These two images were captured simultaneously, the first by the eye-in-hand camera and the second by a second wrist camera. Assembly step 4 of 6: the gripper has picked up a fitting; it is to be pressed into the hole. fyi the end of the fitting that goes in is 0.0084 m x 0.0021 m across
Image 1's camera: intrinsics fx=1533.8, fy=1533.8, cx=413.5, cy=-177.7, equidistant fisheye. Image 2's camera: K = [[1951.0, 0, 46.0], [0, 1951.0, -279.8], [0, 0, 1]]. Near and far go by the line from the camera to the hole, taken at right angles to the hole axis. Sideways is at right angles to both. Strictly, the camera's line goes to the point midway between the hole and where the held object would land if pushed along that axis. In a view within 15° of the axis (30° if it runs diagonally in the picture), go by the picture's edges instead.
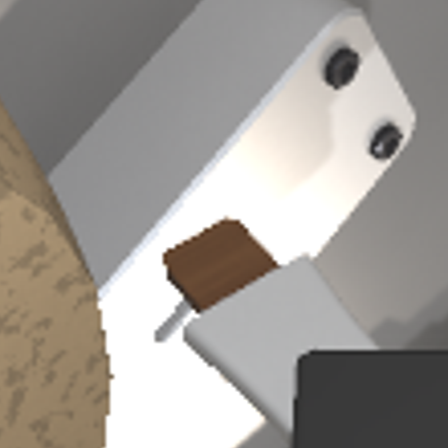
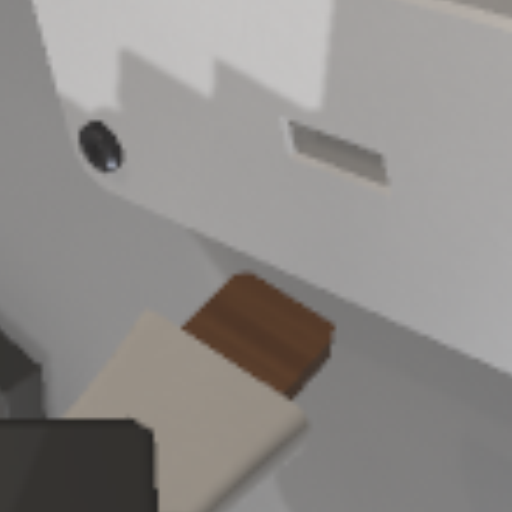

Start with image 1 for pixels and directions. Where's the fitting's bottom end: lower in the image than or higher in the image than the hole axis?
Higher

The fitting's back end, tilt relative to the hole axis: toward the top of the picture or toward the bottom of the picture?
Down

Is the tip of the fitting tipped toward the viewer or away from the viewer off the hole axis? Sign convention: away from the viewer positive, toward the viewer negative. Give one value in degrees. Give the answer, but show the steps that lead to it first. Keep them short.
If it were straight, the fitting would be seen about 59° from end-on
It's seen about 58° from end-on
Its back end leans 59 - 58 = 1° toward the viewer, so its tip points away from the viewer
Answer: 1

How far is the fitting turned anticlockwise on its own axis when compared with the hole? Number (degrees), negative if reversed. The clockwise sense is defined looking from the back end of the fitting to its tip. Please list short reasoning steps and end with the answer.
Across its tip, its midline runs from [162, 258] to [227, 222]
Matched to the hole, that would run from [166, 265] to [224, 214]
So it's rolled about 22° clockwise
Answer: -22

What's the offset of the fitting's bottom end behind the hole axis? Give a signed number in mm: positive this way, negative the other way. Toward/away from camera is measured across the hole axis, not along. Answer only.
-11.8

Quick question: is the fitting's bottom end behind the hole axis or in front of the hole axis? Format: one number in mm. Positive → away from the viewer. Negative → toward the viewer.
-11.8
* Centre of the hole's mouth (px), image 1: [187, 305]
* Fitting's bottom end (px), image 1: [195, 240]
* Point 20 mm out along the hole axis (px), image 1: [337, 420]
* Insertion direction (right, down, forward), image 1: [-0.76, -0.38, 0.54]
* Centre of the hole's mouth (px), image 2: [334, 155]
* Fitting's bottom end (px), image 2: [290, 306]
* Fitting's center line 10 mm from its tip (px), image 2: [207, 394]
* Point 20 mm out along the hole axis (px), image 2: [116, 314]
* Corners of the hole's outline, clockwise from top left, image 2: [284, 122], [379, 157], [386, 190], [291, 154]
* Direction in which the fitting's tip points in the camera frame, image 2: [0.64, -0.39, 0.66]
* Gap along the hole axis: 3.1 mm
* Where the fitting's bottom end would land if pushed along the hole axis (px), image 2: [320, 282]
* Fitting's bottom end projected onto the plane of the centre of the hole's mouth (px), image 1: [172, 222]

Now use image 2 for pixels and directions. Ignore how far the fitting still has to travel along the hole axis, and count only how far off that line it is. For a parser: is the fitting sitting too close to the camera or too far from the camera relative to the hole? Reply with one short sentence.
It is too far from the camera.
